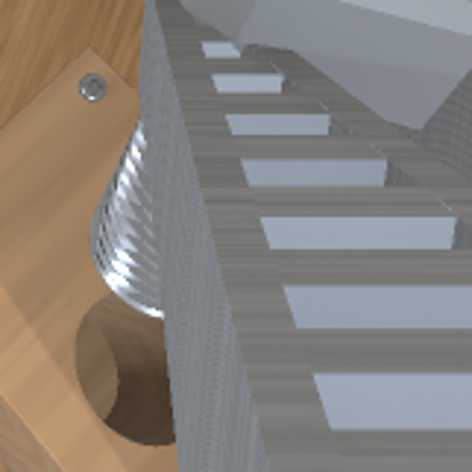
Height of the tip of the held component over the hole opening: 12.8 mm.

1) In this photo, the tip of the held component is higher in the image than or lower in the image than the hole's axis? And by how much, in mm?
14.3 mm higher

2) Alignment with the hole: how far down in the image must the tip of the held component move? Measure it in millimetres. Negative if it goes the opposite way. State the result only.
14.3

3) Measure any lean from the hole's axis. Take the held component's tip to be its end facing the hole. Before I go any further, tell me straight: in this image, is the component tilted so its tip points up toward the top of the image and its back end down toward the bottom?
No

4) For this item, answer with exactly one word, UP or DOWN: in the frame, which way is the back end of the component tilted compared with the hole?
UP

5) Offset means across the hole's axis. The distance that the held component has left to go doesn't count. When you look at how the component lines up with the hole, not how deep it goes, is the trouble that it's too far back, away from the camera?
Yes

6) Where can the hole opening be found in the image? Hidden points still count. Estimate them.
[143, 365]

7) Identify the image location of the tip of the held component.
[154, 254]

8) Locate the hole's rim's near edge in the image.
[77, 378]

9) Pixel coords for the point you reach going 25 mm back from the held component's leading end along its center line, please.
[199, 176]

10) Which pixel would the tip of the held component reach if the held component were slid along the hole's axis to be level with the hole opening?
[128, 262]
